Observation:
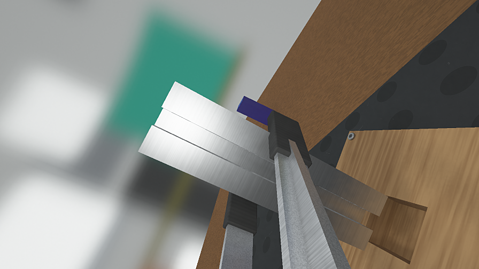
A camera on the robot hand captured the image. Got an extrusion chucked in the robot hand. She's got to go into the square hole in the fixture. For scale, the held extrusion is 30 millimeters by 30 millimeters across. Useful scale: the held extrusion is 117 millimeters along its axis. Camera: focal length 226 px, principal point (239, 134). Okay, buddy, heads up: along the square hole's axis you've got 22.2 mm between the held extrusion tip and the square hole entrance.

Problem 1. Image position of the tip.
(354, 212)
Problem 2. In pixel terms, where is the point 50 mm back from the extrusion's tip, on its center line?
(283, 177)
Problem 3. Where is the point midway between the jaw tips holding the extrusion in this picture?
(262, 153)
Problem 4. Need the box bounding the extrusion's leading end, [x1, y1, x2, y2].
[326, 181, 388, 251]
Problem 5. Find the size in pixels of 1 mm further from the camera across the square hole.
1.7
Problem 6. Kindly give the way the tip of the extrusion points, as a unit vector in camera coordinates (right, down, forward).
[0.86, 0.45, 0.25]
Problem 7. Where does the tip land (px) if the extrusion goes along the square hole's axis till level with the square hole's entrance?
(382, 224)
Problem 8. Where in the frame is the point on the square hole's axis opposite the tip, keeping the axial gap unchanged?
(362, 211)
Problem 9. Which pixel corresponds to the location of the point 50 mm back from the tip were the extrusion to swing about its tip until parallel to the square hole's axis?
(281, 180)
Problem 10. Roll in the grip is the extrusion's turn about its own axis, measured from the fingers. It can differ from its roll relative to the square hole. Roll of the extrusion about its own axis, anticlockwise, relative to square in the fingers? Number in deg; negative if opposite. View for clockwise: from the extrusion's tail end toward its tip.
31.3
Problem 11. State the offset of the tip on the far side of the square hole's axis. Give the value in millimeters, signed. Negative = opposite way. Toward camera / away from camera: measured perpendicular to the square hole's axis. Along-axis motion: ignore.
5.1
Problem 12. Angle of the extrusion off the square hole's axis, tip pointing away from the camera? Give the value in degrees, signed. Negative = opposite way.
0.5
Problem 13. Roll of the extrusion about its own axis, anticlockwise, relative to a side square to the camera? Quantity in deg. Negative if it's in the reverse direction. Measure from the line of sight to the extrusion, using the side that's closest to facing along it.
-1.0
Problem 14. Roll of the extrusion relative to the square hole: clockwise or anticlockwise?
clockwise
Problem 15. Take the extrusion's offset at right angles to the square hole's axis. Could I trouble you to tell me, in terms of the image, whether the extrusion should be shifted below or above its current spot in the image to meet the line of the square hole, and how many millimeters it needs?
Above, 2.3 mm
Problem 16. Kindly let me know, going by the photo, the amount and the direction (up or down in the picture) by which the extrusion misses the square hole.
Down, 2.3 mm
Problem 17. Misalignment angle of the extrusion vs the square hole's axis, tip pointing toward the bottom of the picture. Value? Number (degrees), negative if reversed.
2.1
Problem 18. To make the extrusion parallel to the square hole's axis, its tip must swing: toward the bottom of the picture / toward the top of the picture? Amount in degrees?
up, 2.1°
